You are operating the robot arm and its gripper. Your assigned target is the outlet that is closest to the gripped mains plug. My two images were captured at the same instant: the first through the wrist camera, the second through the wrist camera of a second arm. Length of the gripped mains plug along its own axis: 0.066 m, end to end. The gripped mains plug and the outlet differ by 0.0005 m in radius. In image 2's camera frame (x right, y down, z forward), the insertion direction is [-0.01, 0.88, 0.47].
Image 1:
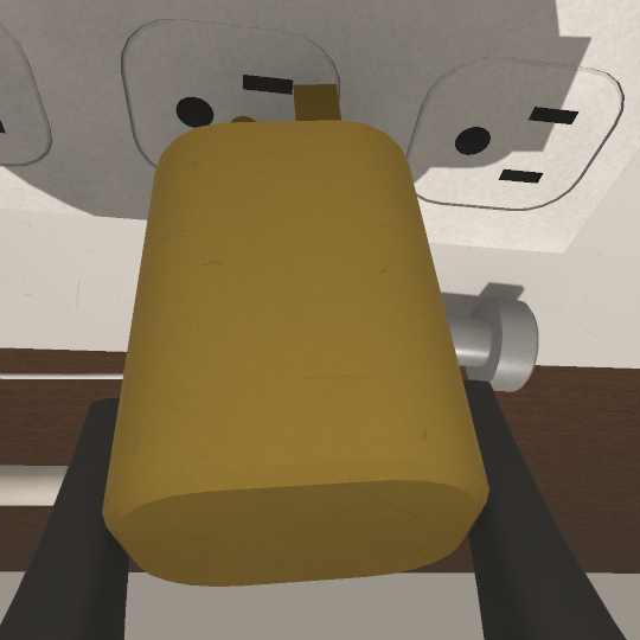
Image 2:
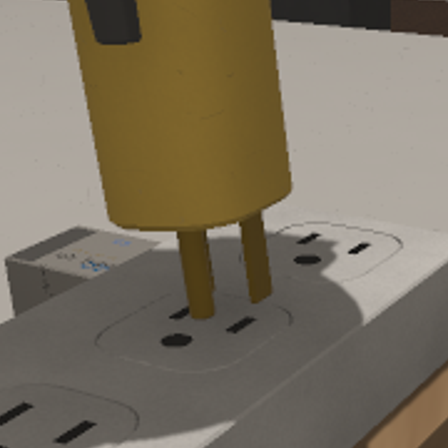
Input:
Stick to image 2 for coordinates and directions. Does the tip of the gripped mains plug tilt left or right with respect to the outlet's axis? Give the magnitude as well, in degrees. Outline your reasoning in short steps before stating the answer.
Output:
Tip at (219, 306)
50 mm back along its center line: (176, 29)
If it were straight, that would be at (197, 32)
The difference has a component of 20.0 px left
At about 6.01 px/mm, that's 20.0 / 6.01 = 3.3 mm
Its tail end leans asin(3.3 / 50) = 4° that way, so its tip points right
Answer: 4° right

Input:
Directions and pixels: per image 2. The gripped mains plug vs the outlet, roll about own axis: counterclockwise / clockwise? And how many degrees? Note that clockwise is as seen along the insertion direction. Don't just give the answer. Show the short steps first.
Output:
Across its tip, its midline runs from (186, 304) to (252, 308)
Matched to the outlet, that would run from (189, 303) to (250, 309)
So it's rolled about 6° counterclockwise
Answer: 6° counterclockwise

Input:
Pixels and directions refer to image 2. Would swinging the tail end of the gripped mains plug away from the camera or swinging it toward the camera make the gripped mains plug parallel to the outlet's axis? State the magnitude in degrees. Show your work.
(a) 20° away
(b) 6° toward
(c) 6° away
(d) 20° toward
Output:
If it were straight, the gripped mains plug would be seen about 67° from end-on
It's seen about 73° from end-on
Its tail end leans 73 - 67 = 6° away from the camera, so its tip points toward the camera
Answer: b

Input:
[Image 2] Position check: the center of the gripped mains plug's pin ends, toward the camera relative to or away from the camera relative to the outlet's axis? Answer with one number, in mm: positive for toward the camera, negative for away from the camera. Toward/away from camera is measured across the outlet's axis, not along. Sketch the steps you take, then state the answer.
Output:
Image 2: tip at (219, 306), outlet at (196, 328)
Image 1: tip at (281, 127), outlet at (233, 116)
Let g be the gap along the axis, d the offset away from image 2's camera, and s the offset to the right in image 2
s ≈ 4.6 mm
In image 2 it looks 3.8 mm out along the axis: 0.91 g + 0.41 d = 3.8
In image 1 it looks 0.3 mm out along the axis: 0.63 g - 0.53 d + 0.57 s = 0.3
Solving: g = 1.4 mm, d = 6.1 mm
Answer: -6.1
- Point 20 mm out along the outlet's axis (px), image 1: (223, 213)
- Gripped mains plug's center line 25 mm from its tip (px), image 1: (287, 237)
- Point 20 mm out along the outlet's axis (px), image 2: (186, 224)
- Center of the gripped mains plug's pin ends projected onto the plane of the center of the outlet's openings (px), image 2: (219, 313)
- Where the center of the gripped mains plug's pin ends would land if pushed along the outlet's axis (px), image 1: (282, 121)
